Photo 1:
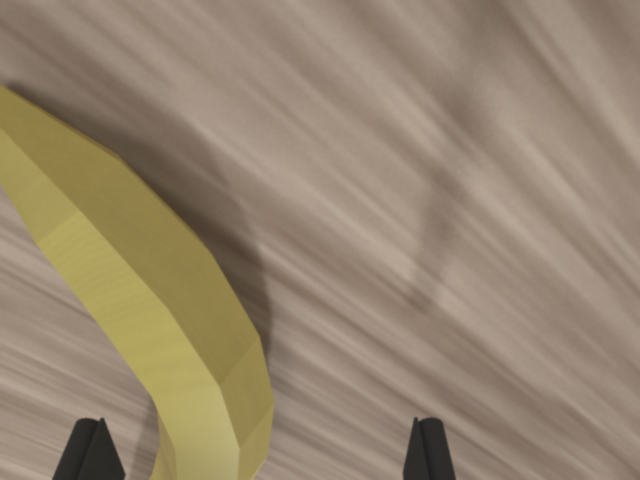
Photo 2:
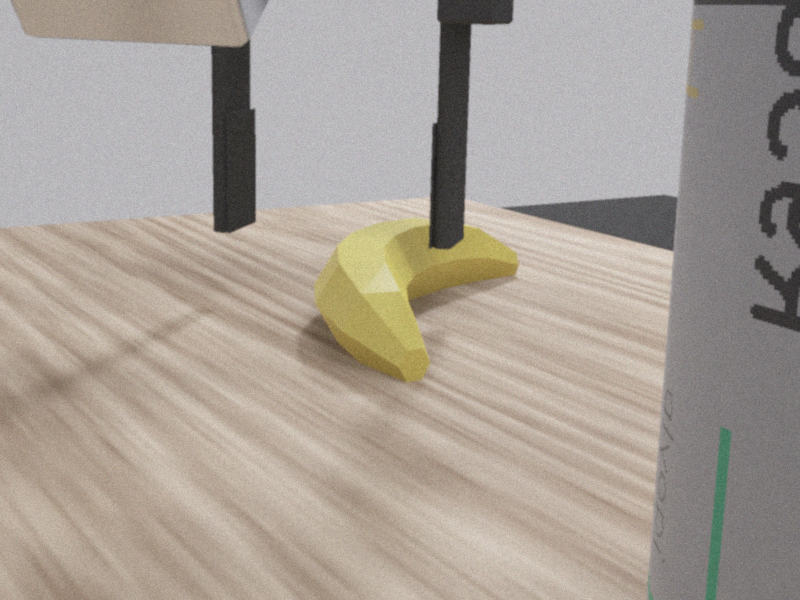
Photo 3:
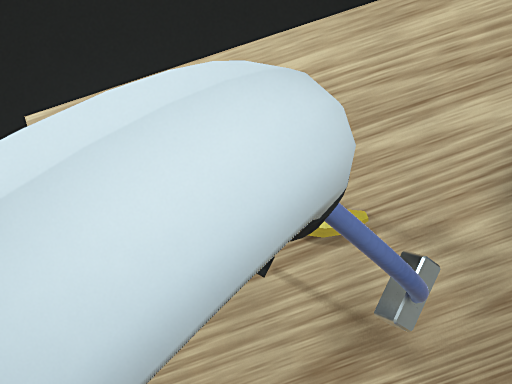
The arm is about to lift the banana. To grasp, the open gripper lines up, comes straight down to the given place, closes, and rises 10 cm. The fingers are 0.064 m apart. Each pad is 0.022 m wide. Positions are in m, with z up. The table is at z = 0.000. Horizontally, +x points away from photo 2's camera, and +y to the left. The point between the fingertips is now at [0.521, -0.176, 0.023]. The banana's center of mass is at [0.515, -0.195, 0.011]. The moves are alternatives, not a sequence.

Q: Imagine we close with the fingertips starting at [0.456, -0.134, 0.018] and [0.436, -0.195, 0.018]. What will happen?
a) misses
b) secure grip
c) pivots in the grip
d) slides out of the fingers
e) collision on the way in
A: a

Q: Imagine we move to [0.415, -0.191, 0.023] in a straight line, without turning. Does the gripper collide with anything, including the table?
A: No

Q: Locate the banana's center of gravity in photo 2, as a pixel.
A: [395, 276]
